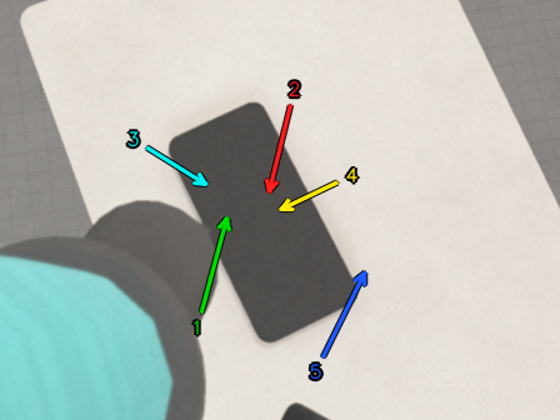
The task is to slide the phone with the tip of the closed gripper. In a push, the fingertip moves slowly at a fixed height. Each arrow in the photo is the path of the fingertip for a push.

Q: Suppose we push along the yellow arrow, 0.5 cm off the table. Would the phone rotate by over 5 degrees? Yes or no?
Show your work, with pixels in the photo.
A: The push goes from (336, 182) to (281, 209).
In the photo, it goes mostly left.
The center of mass is at (261, 219).
The push's line passes through the center of mass.
Pushing left, through the center of mass, slides it with almost no turn.
Answer: No
